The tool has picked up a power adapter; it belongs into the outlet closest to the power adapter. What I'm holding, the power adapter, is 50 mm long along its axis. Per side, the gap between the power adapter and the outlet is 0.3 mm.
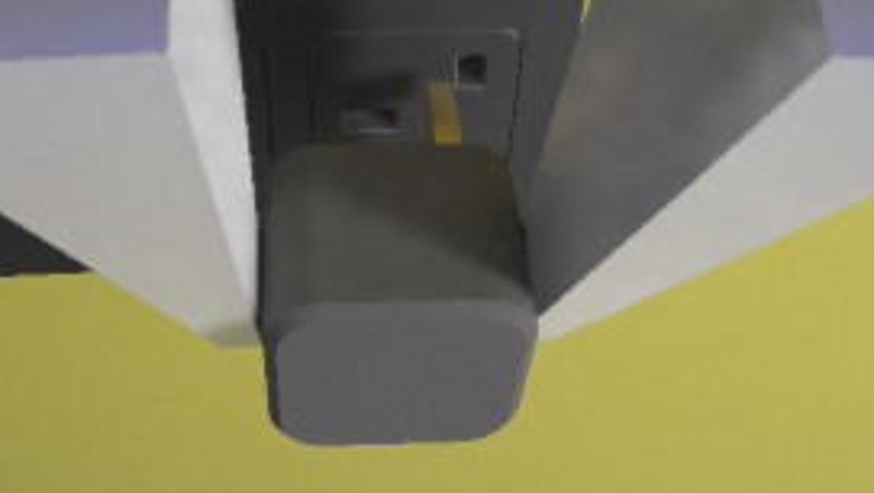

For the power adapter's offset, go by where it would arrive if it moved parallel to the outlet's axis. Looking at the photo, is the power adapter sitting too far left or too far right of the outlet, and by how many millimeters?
Too far left, 6.3 mm
